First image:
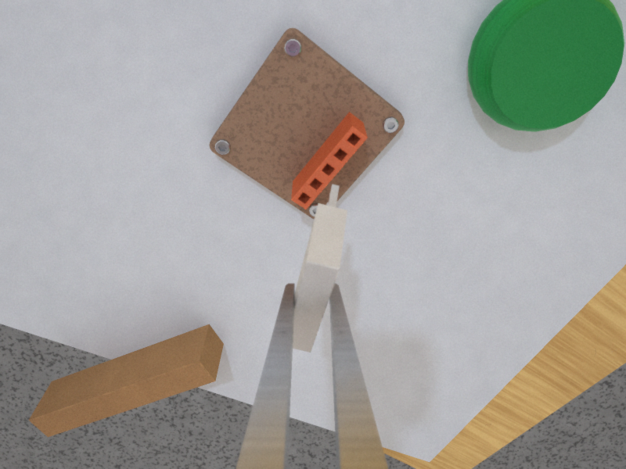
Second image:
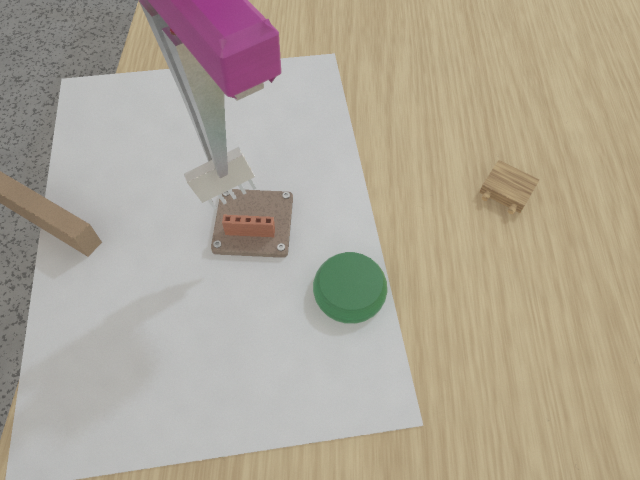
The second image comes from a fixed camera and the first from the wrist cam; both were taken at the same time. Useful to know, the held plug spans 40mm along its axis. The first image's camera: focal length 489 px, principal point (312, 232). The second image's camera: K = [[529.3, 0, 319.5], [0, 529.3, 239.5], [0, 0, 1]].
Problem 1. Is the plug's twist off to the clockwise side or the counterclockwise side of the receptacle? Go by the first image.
counterclockwise
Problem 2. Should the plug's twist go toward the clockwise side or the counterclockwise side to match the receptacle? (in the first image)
clockwise
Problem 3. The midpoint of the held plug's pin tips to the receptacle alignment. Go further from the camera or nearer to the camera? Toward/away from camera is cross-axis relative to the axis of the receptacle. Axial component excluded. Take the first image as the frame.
nearer
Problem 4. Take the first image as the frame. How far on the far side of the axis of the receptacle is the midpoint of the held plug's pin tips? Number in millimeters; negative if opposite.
+5.8
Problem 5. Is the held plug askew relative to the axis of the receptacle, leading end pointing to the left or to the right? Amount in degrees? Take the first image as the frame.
9° right
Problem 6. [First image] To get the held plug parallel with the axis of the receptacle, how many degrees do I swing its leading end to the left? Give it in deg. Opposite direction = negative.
+9
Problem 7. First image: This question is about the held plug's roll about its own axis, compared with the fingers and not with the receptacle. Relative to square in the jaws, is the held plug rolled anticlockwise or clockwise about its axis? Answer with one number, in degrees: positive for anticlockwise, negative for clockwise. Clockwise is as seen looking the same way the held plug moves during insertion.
-11
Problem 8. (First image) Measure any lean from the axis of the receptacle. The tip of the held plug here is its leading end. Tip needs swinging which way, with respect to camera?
Away from the camera.
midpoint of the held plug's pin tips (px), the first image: (324, 222)
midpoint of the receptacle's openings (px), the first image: (328, 170)
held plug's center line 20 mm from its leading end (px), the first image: (317, 263)
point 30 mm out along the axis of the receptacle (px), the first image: (330, 205)
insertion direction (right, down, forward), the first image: [0.00, -0.51, 0.86]
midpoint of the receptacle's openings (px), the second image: (247, 219)
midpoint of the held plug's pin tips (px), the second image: (234, 197)
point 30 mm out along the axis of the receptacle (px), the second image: (243, 197)
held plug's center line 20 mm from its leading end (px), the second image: (224, 181)
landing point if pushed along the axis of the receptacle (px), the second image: (240, 221)
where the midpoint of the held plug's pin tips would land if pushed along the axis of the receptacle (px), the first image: (323, 183)
